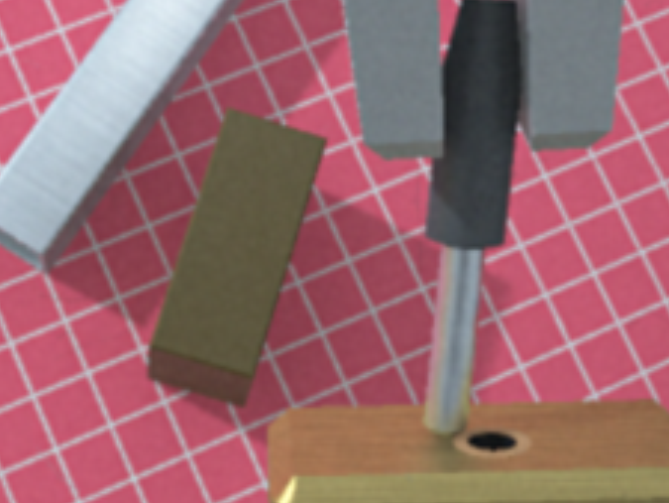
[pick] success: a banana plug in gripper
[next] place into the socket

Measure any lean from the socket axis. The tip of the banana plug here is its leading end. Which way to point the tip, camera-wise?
Away from the camera.
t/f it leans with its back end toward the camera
false
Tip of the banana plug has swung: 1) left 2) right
1
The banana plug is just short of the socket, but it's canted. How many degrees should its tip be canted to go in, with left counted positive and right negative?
-4.6°
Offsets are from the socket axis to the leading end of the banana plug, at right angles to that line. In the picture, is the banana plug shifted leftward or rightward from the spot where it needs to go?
It's shifted leftward.
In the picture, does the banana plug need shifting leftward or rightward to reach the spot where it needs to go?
It needs shifting rightward.
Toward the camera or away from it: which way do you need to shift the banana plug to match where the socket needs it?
Toward
